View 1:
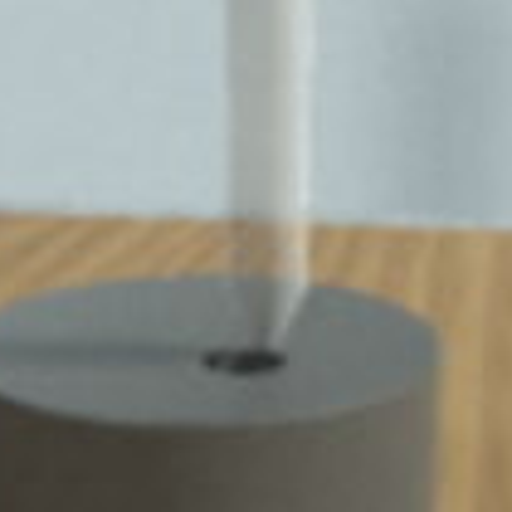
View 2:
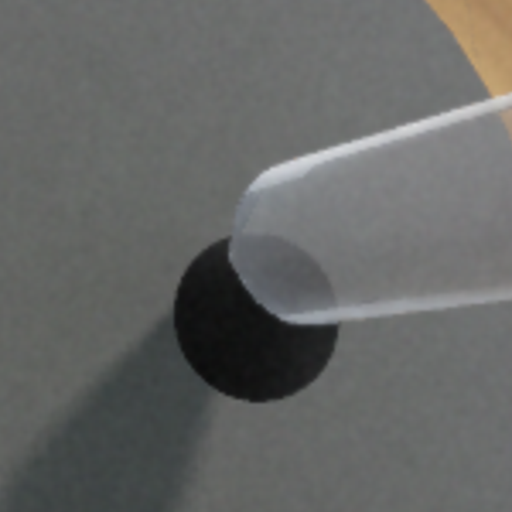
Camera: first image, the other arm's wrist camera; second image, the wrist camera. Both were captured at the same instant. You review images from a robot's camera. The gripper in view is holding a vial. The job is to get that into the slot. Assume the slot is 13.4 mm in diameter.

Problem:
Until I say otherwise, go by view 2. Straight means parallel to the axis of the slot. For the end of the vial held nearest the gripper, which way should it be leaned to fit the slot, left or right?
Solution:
left
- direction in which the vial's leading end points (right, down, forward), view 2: [-0.39, 0.02, 0.92]
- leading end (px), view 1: (265, 346)
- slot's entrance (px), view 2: (257, 317)
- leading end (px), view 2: (247, 255)
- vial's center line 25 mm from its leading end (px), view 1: (266, 200)
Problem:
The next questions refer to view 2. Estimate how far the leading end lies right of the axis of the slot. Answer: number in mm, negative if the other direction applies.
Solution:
-1.1
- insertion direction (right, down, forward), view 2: [-0.23, 0.13, 0.96]
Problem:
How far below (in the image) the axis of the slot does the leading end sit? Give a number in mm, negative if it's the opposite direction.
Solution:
-4.6
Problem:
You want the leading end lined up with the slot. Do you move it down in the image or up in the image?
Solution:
down
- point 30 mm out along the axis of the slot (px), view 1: (243, 171)
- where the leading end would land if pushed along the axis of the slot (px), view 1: (265, 354)
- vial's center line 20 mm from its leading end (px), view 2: (366, 229)
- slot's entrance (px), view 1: (243, 360)
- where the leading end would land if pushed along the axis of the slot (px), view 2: (242, 258)
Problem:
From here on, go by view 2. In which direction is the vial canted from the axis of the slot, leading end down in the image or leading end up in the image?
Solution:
up
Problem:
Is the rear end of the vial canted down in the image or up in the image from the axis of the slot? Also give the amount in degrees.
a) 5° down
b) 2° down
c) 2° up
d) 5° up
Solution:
a
